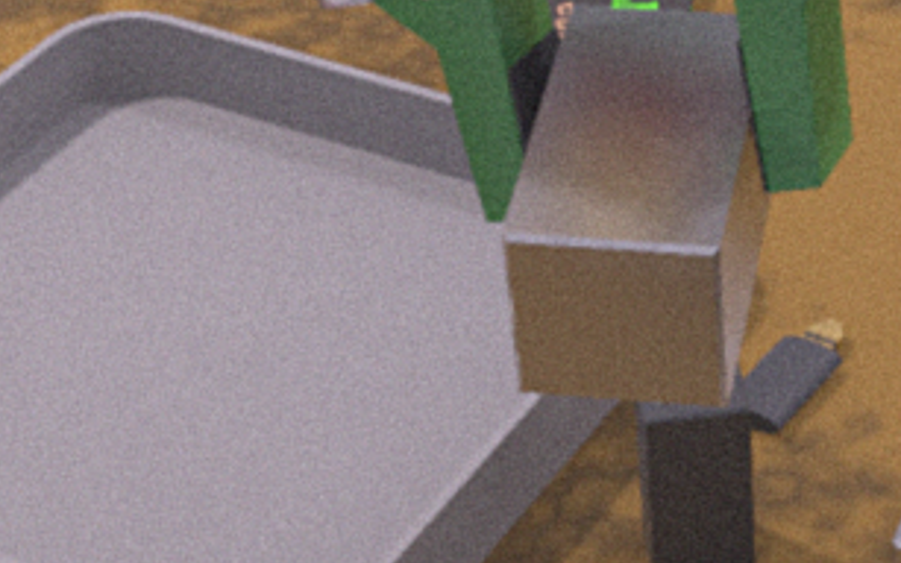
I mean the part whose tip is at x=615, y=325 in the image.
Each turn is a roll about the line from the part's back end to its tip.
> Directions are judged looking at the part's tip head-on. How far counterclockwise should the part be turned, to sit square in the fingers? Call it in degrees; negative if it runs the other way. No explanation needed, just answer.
+13
